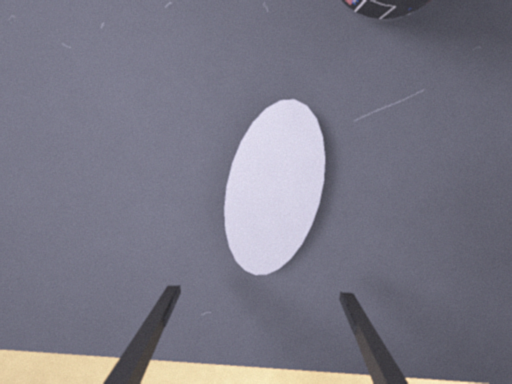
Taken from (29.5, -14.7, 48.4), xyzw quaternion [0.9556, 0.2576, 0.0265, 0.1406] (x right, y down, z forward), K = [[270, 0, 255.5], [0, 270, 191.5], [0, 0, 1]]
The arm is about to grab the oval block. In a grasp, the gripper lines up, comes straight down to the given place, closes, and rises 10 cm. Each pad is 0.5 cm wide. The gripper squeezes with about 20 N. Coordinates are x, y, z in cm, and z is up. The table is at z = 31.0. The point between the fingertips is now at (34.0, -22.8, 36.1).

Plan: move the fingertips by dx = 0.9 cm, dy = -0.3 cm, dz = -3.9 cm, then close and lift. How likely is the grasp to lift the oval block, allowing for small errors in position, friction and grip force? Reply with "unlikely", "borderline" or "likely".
unlikely

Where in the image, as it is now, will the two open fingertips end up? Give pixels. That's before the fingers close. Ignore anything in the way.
(206, 262) and (331, 267)

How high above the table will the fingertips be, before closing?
1.1 cm
